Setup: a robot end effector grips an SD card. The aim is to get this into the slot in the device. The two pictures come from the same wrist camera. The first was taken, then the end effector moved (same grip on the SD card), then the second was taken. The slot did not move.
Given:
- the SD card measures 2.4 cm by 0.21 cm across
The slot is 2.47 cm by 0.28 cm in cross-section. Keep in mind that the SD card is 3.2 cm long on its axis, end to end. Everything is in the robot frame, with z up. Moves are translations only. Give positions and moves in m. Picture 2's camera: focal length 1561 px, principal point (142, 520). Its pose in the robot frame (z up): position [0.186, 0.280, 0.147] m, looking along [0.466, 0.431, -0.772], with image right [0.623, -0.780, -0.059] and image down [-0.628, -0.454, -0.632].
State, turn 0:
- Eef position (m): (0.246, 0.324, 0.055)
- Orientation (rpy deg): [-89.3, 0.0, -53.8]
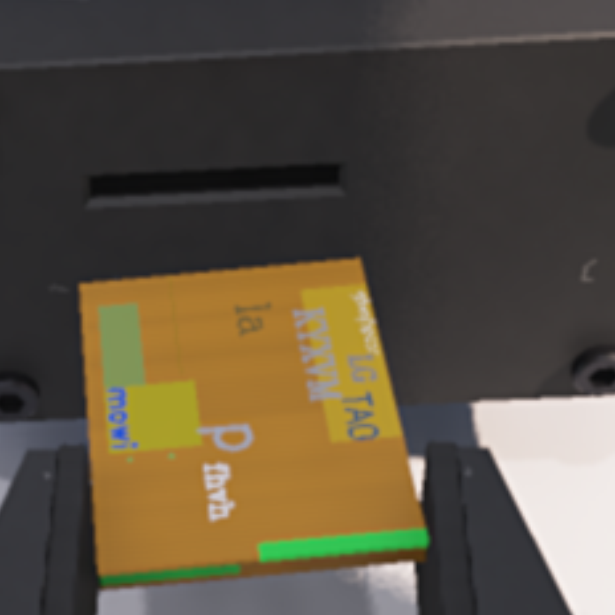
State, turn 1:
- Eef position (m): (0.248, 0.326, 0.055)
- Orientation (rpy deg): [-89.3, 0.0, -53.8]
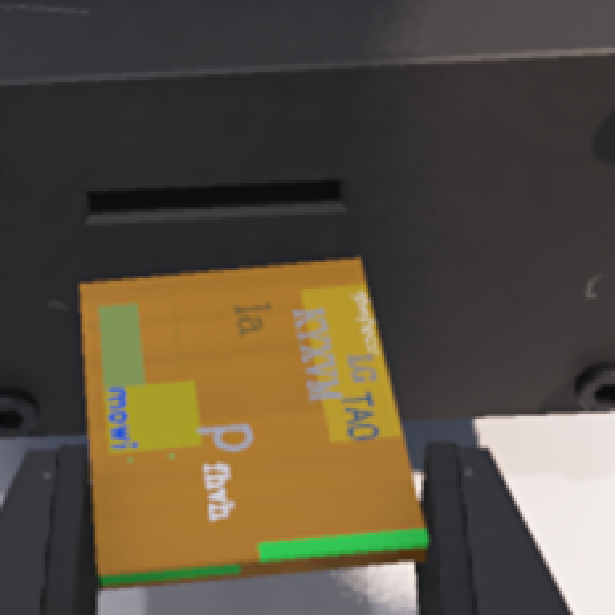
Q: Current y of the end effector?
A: 0.326 m

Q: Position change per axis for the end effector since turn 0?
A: (0.002, 0.002, 0.000)
